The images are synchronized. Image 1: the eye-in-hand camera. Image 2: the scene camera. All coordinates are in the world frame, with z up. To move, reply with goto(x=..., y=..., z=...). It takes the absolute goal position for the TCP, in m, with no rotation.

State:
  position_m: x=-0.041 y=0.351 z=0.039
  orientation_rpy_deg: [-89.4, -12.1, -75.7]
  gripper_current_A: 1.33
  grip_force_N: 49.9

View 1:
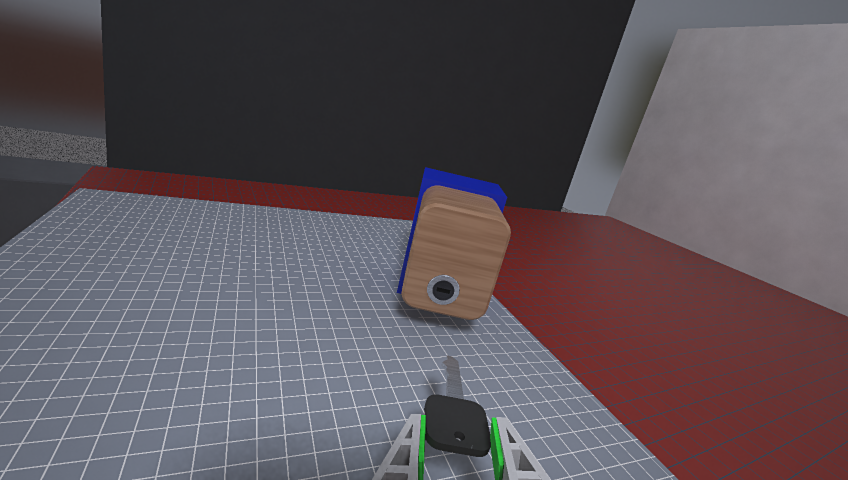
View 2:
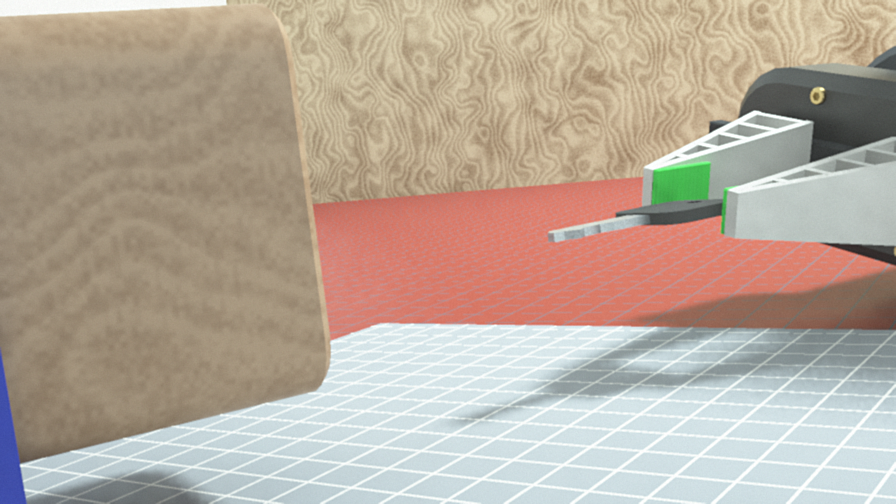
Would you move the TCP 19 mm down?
goto(x=-0.041, y=0.351, z=0.020)
